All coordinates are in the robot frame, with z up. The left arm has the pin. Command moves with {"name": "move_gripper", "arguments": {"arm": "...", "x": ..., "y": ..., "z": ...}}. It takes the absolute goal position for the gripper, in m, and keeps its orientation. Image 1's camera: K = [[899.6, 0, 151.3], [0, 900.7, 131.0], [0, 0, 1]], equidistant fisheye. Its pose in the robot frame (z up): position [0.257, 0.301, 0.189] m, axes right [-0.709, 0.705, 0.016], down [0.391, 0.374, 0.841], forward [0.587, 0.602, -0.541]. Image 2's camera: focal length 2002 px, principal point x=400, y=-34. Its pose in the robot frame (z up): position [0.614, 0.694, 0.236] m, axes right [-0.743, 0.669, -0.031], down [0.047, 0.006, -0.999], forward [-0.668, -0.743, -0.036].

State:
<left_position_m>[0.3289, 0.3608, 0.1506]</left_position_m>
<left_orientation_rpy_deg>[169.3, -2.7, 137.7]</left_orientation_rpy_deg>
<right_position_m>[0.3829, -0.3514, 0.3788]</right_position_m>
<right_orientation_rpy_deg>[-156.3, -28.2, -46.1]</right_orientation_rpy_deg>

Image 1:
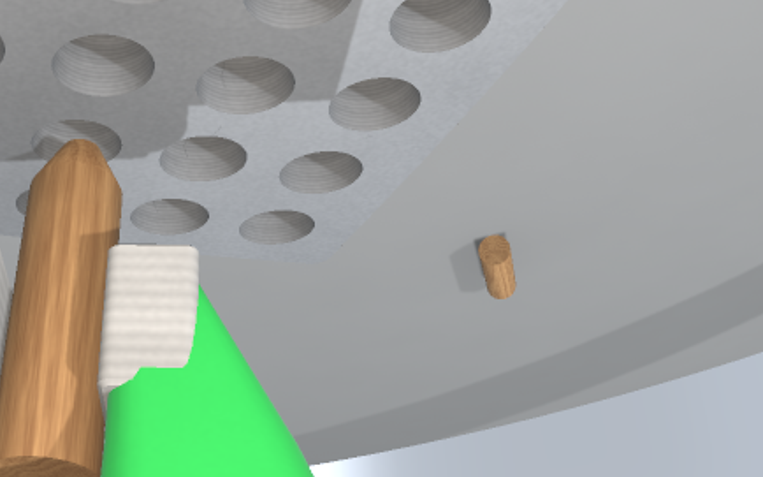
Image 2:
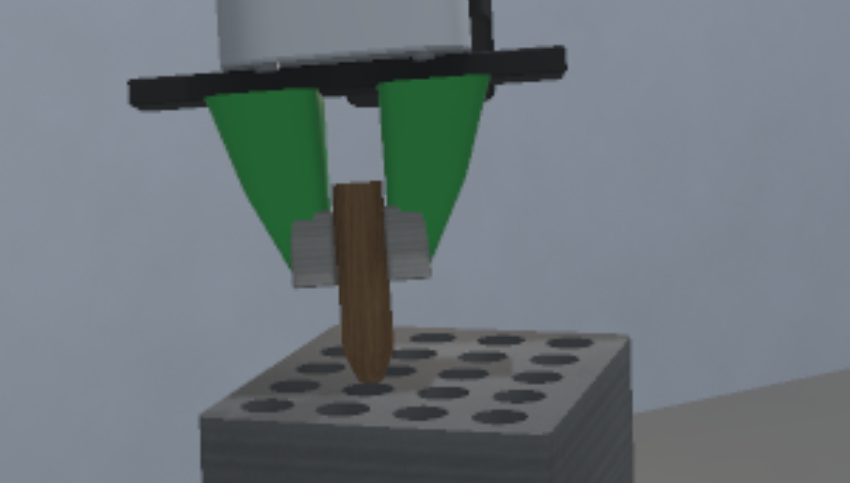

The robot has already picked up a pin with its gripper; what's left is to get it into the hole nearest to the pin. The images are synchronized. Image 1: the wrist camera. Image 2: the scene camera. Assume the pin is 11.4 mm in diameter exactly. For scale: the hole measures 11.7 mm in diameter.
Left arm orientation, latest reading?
[169.3, -2.7, 137.7]

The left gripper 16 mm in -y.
{"name": "move_gripper", "arguments": {"arm": "left", "x": 0.3289, "y": 0.3448, "z": 0.1506}}
